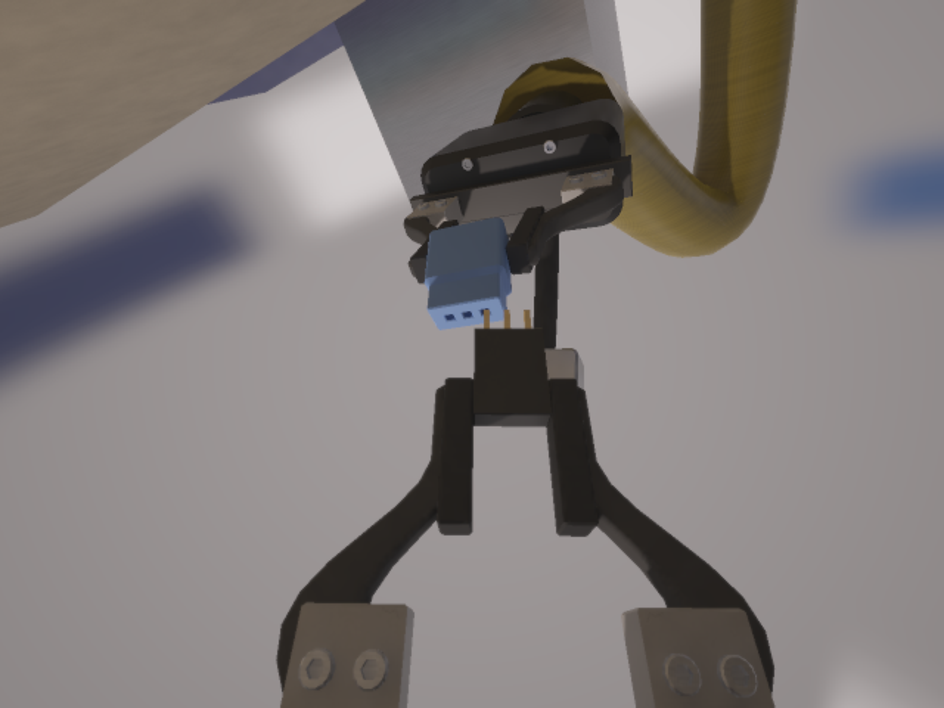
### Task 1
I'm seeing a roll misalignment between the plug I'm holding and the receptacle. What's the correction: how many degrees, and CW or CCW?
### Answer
16° CCW
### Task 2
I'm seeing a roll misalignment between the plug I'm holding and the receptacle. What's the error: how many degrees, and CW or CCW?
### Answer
16° CW
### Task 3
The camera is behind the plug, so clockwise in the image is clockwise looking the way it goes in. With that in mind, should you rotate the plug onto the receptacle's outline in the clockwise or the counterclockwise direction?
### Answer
Rotate it in the counterclockwise direction.
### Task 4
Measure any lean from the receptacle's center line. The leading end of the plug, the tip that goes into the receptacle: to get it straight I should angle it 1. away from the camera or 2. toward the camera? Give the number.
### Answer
2
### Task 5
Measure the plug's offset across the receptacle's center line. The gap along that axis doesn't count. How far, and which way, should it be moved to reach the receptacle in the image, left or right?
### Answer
10.3 mm left
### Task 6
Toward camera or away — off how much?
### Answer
7.2 mm toward the camera.
